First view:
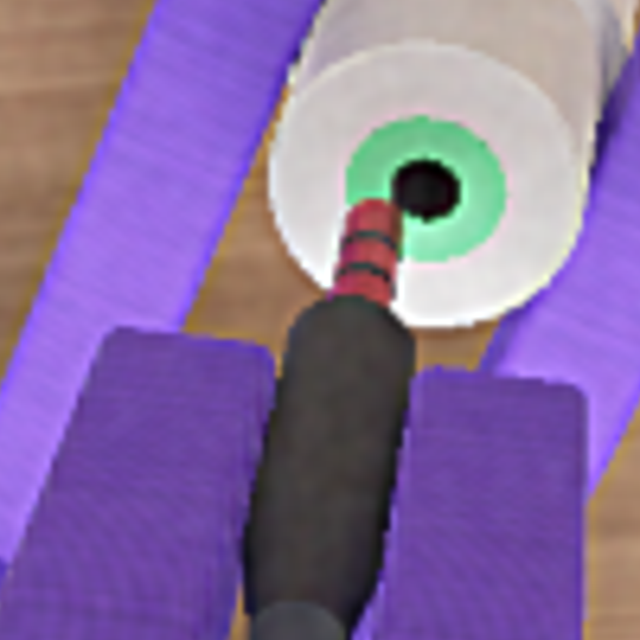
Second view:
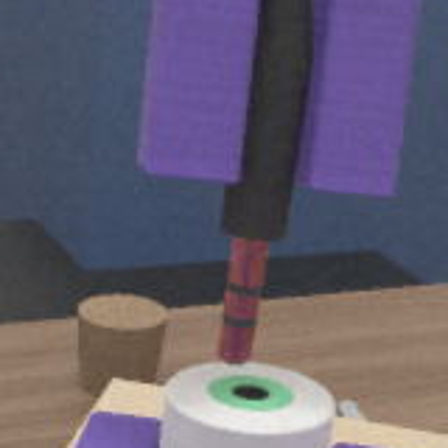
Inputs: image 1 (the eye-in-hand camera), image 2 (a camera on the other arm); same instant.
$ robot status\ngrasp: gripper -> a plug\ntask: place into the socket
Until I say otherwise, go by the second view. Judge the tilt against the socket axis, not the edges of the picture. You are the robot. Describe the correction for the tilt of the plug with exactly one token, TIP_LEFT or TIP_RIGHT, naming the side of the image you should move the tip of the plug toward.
TIP_RIGHT

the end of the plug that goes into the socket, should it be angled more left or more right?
right

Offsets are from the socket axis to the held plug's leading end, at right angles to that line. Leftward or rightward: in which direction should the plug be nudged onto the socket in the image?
Rightward

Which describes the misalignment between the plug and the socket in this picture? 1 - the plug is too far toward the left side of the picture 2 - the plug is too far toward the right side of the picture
1

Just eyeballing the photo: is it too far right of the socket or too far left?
It's too far left.

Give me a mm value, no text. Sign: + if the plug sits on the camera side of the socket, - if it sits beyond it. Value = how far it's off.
0.9

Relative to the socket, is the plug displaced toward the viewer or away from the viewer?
Toward the viewer
